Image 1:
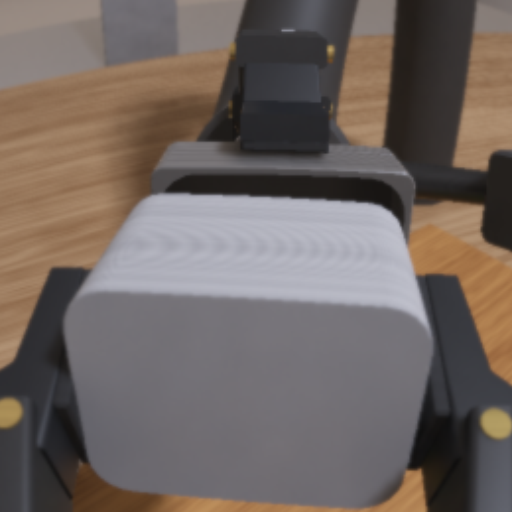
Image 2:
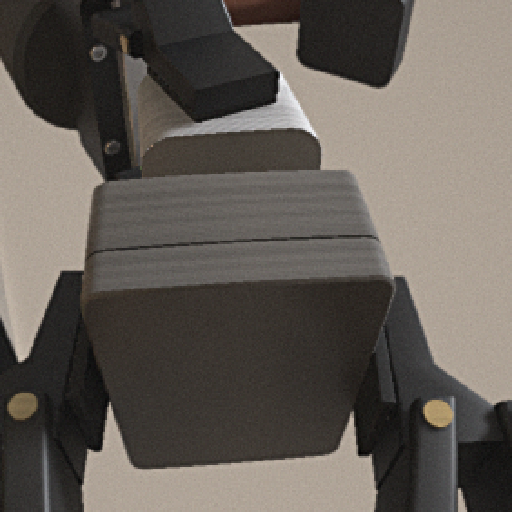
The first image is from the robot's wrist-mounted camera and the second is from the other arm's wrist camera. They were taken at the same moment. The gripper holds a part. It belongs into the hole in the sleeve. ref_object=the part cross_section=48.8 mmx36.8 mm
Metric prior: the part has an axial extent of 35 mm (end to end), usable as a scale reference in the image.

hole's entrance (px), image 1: (281, 263)
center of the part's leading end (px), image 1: (262, 290)
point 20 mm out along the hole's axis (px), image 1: (284, 305)
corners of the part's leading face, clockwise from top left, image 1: (125, 193), (406, 205), (382, 379), (141, 363)
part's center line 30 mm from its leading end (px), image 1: (246, 390)
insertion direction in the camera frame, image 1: [0.04, -0.52, 0.85]
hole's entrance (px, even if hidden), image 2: (226, 287)
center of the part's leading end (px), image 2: (233, 229)
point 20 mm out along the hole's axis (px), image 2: (217, 217)
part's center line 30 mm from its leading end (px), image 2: (215, 158)
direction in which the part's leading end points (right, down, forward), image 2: [0.14, 0.76, -0.63]
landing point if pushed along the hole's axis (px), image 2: (243, 300)
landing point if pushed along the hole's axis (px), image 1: (262, 248)
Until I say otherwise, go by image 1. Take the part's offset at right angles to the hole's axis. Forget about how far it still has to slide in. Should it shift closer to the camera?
No
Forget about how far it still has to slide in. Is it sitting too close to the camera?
Yes
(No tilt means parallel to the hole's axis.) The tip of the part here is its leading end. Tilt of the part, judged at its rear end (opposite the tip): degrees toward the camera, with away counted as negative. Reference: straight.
-3.0°
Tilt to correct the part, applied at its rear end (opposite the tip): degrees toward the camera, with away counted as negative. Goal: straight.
3.0°
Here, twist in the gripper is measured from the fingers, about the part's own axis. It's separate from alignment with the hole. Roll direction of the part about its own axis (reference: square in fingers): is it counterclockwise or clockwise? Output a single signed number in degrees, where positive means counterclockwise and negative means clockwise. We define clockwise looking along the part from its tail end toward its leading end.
0.1
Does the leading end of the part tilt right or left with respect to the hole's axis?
right
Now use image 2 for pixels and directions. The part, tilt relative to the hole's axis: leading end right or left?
right
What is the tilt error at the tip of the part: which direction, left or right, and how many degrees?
Right, 3.7°
